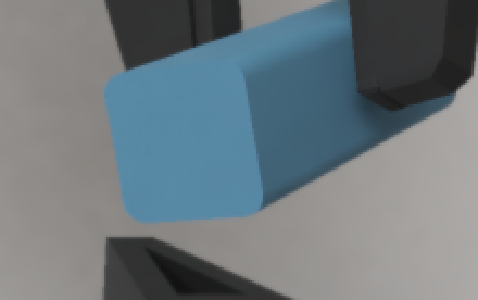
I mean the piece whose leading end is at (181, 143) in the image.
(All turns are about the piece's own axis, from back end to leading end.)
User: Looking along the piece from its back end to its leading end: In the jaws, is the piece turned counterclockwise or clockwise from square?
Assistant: counterclockwise
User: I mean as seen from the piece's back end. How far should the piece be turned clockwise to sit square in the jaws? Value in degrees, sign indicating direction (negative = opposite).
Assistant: 9.1
